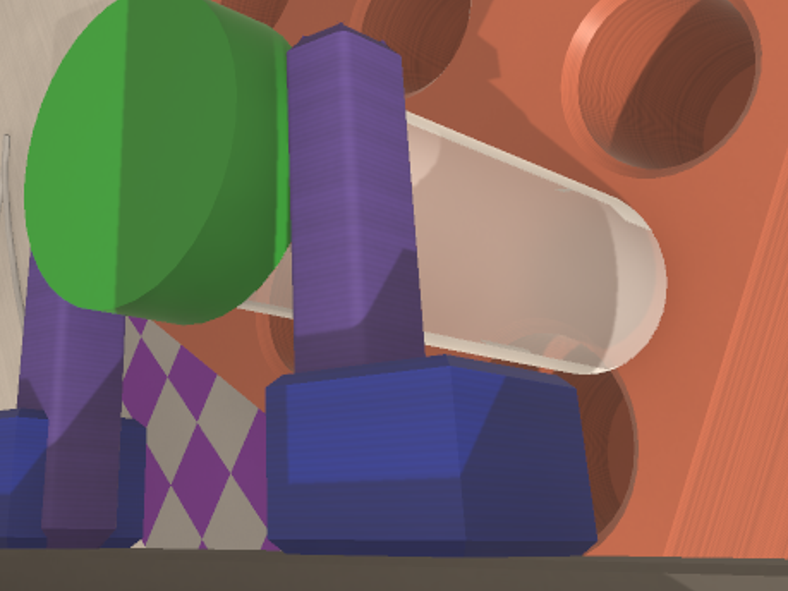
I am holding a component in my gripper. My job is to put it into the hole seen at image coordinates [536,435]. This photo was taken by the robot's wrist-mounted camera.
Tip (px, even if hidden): (581, 280)
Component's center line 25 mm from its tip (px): (492, 253)
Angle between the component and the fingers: 90.0°
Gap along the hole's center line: 3 mm
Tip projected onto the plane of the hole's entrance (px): (592, 283)
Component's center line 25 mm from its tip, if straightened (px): (474, 247)
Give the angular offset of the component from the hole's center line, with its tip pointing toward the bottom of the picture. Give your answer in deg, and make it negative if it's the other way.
-0.9
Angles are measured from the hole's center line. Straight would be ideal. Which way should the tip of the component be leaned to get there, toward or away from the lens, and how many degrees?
Toward the lens, 7.1°
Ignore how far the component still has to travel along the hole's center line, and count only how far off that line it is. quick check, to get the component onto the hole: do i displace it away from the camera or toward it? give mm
away from the camera, 6 mm
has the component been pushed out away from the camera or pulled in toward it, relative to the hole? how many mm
pulled in toward the camera, 6 mm
